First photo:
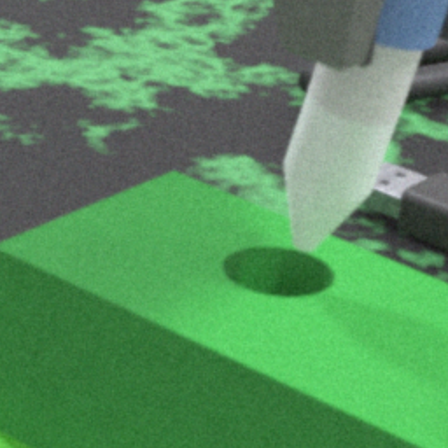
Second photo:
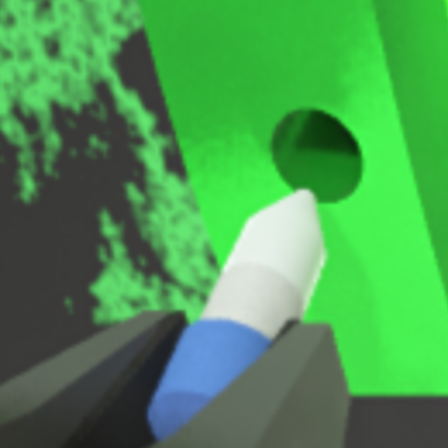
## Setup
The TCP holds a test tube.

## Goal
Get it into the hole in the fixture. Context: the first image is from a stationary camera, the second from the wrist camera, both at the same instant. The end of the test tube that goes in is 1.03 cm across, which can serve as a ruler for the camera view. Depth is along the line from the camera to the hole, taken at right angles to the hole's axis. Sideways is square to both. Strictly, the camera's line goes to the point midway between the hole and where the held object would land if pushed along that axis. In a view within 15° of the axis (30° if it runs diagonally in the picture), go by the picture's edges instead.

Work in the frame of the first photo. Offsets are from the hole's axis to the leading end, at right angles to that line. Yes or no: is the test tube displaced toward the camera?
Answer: Yes
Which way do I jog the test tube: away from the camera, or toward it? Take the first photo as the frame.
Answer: away
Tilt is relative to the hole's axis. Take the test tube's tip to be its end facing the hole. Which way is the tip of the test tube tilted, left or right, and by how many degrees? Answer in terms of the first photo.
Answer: Left, 11 degrees
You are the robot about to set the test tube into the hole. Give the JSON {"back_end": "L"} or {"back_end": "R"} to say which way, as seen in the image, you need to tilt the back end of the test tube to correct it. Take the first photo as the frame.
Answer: {"back_end": "L"}
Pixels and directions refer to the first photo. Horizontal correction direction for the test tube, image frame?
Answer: left
